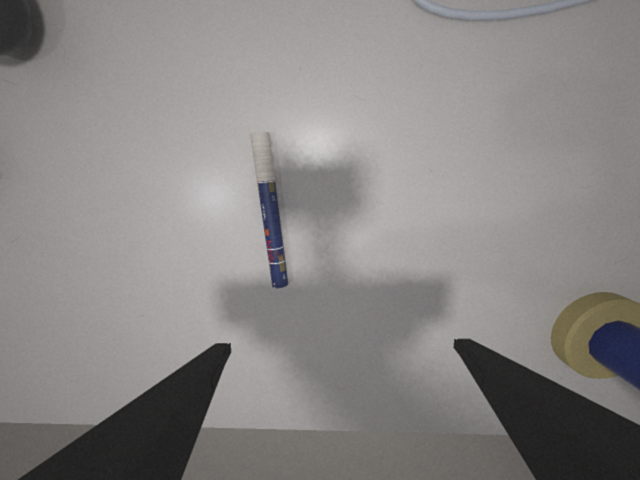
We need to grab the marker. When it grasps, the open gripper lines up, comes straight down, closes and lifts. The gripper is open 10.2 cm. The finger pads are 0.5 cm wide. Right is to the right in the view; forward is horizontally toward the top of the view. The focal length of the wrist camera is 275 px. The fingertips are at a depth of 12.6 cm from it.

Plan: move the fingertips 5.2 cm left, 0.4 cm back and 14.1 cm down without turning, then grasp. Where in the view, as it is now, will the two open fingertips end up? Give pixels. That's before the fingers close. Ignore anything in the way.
(222, 260) and (328, 258)

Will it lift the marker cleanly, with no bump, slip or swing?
Yes.

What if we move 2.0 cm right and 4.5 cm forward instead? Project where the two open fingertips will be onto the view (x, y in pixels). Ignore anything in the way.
(271, 252) and (513, 248)

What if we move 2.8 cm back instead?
(235, 398) and (446, 394)

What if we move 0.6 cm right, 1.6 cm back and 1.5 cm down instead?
(254, 356) and (448, 352)

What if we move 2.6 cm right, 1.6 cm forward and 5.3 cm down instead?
(295, 273) and (456, 270)
